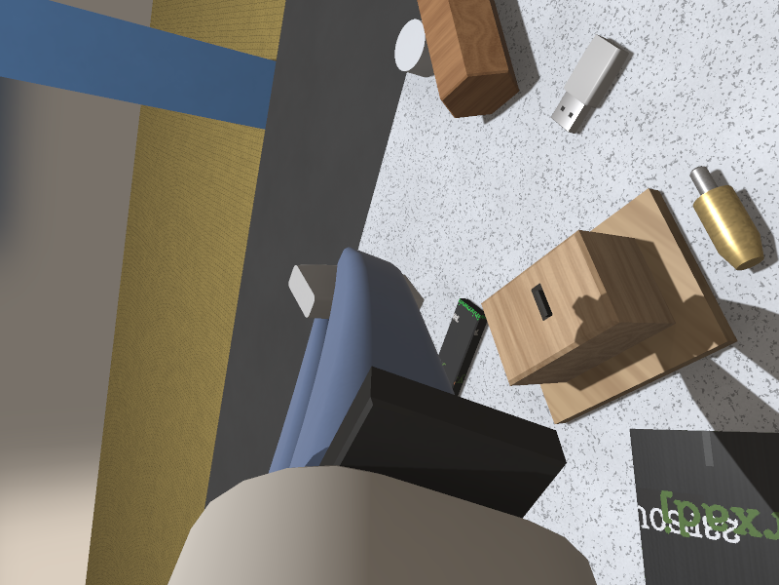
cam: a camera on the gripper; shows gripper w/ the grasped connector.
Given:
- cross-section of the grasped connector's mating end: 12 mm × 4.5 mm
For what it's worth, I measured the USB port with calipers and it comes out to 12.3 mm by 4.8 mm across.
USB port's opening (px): [541, 301]
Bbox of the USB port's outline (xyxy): [530, 282, 553, 321]
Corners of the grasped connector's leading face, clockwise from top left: [405, 273], [425, 300], [418, 312], [399, 286]
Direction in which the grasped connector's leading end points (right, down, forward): [0.83, 0.02, 0.56]
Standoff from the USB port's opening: 58.9 mm
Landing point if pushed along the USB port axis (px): [552, 299]
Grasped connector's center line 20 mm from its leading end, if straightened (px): [351, 290]
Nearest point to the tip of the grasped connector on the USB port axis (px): [402, 295]
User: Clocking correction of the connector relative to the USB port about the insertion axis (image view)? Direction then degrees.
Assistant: CW 23 deg
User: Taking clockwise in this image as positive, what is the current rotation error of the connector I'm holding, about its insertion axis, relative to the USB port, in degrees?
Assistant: -23°
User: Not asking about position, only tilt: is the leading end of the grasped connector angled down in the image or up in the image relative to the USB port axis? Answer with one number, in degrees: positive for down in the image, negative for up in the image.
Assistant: -1
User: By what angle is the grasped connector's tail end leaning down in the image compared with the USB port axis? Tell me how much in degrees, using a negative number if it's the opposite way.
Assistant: 1
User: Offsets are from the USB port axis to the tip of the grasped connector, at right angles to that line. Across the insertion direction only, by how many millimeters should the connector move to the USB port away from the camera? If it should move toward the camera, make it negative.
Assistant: +4.6 mm
